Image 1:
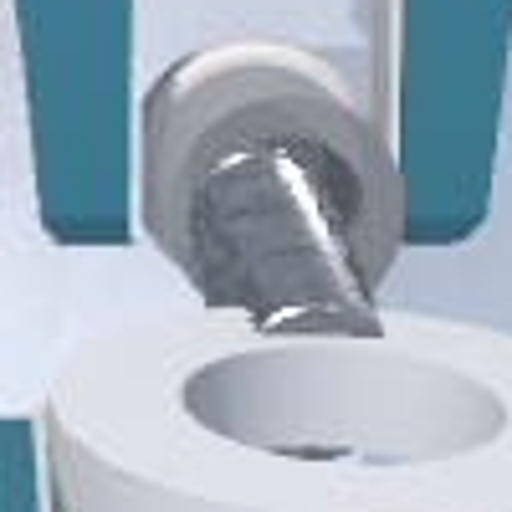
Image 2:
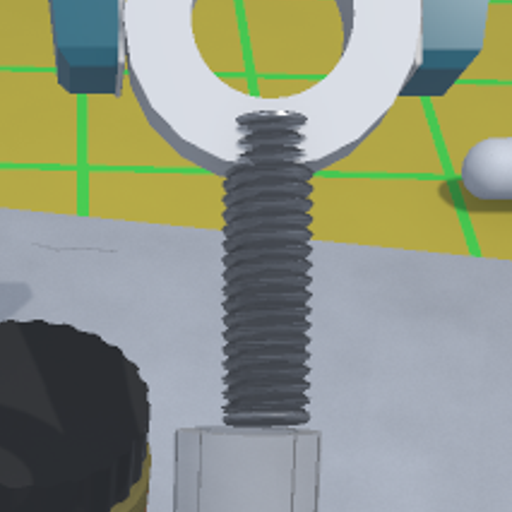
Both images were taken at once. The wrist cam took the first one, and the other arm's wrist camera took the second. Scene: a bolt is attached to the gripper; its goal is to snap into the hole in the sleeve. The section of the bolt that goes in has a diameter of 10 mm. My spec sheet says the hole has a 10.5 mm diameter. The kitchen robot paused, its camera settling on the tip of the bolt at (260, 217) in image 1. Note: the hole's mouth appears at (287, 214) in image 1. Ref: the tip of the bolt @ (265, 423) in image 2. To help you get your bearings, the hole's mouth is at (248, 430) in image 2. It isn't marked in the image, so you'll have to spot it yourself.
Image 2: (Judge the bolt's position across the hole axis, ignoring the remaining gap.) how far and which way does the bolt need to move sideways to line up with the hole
1.9 mm left
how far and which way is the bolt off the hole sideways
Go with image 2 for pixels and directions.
1.9 mm right
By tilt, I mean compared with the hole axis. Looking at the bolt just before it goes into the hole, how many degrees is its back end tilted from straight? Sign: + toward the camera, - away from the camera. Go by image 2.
-9°
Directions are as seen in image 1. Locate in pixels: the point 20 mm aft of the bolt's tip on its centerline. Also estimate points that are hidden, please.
(292, 316)
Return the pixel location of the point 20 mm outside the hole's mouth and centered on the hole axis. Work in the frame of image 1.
(322, 261)
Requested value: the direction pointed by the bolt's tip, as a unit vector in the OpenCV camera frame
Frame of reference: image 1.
[-0.01, -0.42, 0.91]
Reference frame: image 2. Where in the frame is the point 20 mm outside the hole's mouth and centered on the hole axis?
(255, 239)
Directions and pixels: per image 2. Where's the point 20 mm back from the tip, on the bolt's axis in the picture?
(267, 236)
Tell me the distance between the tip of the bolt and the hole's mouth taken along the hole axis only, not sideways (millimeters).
0.9 mm
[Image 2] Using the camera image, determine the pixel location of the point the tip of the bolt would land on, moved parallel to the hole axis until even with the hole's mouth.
(265, 431)
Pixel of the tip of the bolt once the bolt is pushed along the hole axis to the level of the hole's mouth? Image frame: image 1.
(258, 215)
